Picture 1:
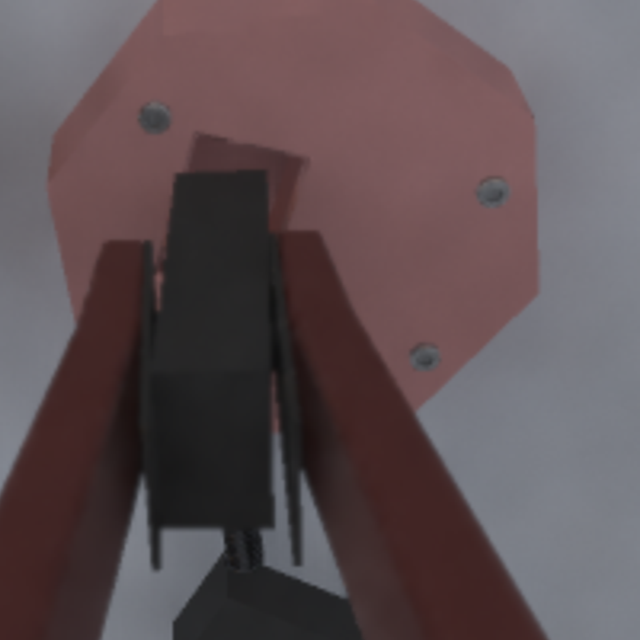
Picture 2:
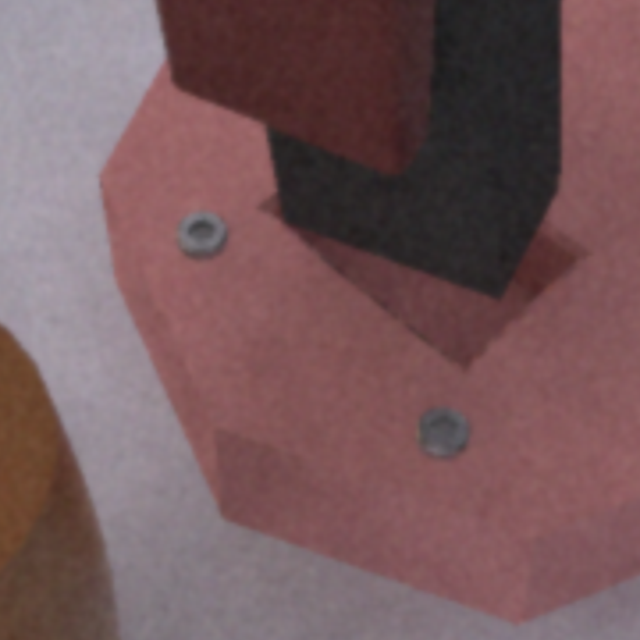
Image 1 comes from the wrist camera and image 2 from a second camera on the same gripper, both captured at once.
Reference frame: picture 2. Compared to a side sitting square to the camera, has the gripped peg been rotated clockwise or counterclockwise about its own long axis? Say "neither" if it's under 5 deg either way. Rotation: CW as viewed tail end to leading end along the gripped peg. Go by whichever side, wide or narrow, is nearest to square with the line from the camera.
Clockwise
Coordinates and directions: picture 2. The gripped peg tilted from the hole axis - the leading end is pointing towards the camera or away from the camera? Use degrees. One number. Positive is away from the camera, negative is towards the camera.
1
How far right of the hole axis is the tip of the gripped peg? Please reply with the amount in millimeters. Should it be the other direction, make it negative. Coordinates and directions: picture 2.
-0.3
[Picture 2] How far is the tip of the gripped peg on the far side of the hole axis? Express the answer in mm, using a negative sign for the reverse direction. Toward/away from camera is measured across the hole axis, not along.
-0.8
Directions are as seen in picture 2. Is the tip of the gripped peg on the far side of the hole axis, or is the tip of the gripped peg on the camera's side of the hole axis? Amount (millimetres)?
Camera's side, 0.8 mm
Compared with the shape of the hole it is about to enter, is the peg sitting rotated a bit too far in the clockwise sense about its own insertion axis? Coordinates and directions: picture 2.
No
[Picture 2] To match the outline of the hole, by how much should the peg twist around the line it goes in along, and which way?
Clockwise, 17°.
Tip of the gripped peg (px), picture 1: [223, 238]
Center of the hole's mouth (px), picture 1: [229, 220]
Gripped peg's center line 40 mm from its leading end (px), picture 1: [215, 405]
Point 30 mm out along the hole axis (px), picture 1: [238, 350]
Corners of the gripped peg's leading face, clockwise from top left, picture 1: [174, 172], [267, 169], [271, 301], [182, 304]
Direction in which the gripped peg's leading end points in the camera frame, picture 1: [0.12, -0.46, 0.88]
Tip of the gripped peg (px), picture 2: [421, 204]
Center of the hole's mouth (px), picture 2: [423, 230]
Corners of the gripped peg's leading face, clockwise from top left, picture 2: [348, 113], [560, 186], [500, 301], [283, 221]
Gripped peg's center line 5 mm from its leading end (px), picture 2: [418, 165]
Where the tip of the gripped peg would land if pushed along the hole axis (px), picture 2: [419, 238]
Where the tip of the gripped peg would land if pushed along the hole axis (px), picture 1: [222, 220]
